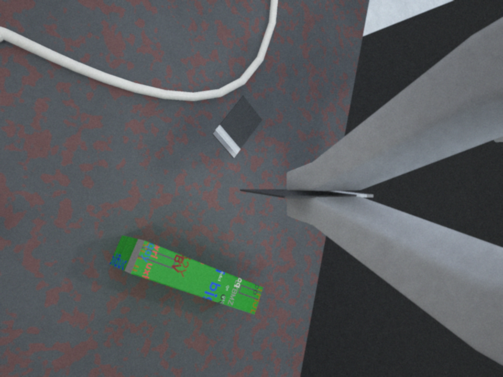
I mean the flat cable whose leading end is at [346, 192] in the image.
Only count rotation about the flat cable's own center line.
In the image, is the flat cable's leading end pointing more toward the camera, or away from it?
Away
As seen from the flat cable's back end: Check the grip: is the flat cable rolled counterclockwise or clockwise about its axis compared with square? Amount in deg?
Clockwise, 6°
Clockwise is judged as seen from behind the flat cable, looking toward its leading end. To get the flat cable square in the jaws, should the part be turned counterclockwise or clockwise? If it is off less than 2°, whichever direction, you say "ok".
Counterclockwise
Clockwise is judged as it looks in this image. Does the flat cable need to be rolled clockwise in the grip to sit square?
No
